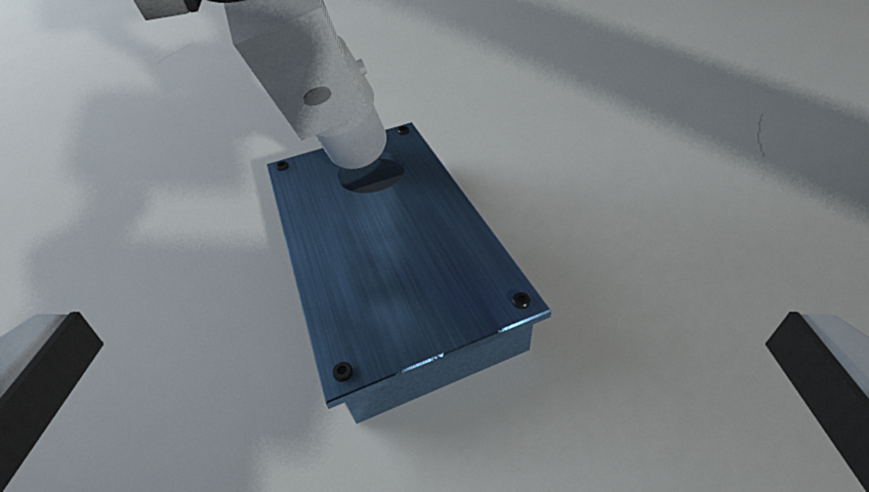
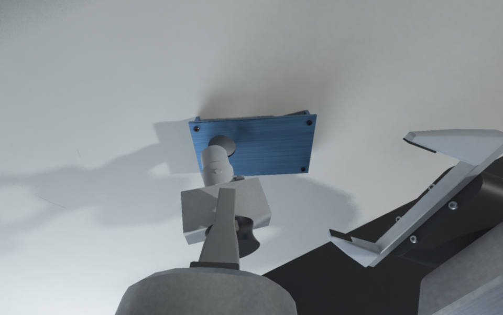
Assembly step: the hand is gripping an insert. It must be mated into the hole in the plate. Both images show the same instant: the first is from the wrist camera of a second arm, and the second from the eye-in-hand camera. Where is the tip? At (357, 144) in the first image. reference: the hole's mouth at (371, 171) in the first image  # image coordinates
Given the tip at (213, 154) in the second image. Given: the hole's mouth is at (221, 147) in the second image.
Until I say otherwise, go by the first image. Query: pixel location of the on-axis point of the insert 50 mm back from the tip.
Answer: (289, 18)
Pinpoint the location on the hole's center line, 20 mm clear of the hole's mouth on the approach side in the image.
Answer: (359, 120)
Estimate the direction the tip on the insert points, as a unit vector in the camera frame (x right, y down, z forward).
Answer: [0.19, 0.42, 0.89]
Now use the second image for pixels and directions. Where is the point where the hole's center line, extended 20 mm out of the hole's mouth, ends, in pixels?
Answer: (219, 161)
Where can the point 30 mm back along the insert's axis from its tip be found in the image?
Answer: (219, 183)
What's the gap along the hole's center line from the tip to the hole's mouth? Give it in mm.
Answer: 7.7 mm
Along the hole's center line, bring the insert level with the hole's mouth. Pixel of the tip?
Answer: (214, 149)
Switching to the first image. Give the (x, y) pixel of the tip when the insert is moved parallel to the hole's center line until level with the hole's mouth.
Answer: (362, 162)
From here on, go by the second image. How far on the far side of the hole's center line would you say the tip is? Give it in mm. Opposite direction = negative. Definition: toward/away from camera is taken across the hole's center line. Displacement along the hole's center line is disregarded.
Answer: +3.2
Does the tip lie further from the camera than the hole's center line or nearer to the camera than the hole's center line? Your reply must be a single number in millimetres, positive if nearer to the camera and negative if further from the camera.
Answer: -3.2
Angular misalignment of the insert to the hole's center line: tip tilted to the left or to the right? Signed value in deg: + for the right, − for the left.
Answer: -17.0
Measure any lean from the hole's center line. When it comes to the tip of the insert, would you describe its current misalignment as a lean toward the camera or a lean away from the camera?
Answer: Toward
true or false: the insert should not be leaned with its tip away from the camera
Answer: false
